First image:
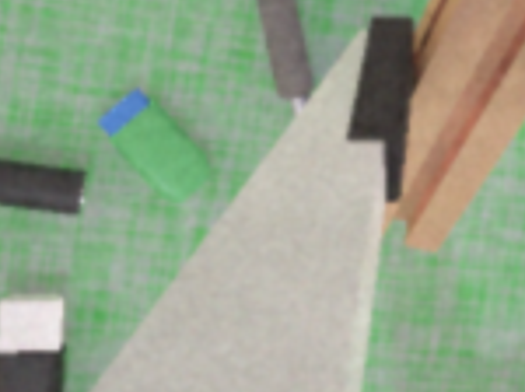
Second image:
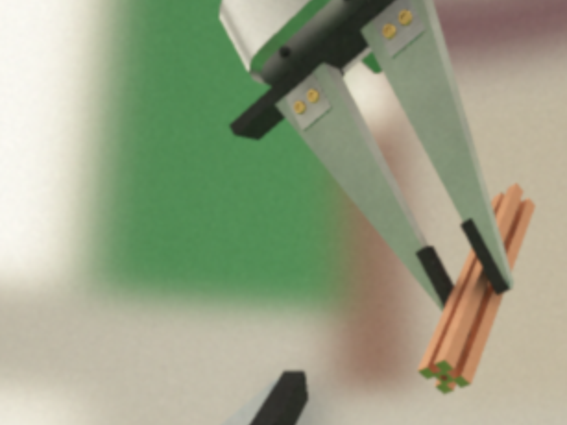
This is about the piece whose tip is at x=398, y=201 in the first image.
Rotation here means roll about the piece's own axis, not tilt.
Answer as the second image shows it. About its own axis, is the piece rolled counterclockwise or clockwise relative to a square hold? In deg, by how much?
Counterclockwise, 6 degrees
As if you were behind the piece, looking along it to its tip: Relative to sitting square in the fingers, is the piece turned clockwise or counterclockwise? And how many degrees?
Clockwise, 6 degrees
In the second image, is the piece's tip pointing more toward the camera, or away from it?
Toward
